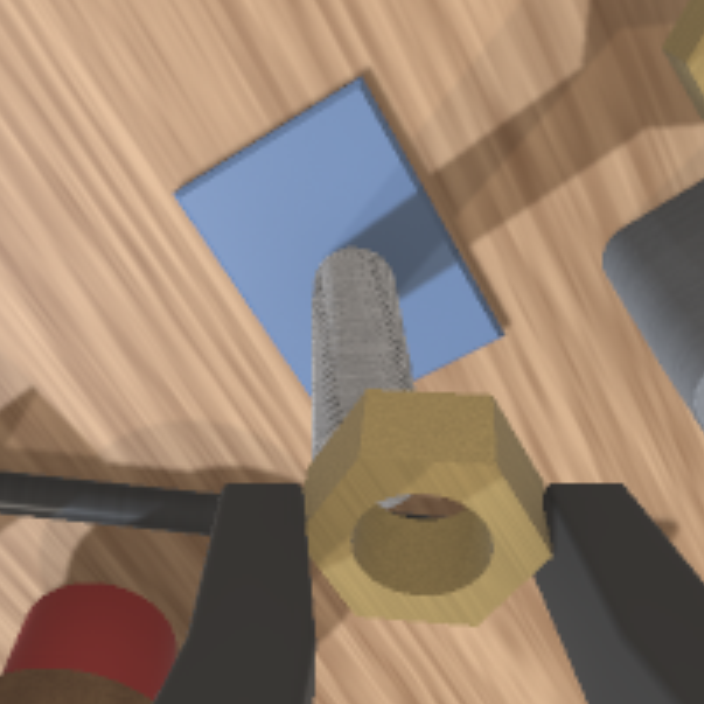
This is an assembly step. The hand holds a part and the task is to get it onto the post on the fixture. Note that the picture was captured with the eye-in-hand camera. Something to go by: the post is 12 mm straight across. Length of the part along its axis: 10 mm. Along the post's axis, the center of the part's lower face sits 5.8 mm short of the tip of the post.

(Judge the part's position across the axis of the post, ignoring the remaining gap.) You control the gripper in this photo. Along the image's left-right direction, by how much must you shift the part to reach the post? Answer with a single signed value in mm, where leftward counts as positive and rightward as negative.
+5.2 mm
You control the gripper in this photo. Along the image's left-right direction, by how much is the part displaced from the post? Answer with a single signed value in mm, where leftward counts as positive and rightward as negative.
-5.2 mm
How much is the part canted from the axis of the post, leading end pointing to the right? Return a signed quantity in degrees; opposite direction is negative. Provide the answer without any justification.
+7
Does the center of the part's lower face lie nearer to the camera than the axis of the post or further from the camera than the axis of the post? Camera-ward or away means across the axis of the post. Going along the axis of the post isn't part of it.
Nearer
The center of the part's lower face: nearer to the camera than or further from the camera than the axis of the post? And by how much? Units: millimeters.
Nearer, 2.5 mm
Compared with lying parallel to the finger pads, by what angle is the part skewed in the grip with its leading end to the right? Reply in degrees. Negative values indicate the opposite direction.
+9
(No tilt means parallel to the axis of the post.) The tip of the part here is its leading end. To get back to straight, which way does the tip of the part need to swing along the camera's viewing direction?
Away from the camera
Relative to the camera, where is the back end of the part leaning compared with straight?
Away from the camera
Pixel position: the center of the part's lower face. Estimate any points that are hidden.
(423, 472)
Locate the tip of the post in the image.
(369, 467)
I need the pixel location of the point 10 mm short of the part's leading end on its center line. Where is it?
(421, 545)
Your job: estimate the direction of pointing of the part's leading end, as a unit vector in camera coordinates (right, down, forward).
[0.16, -0.59, 0.79]
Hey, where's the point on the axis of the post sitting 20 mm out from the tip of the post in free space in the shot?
(380, 596)
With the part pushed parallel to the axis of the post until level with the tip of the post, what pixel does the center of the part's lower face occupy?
(418, 440)
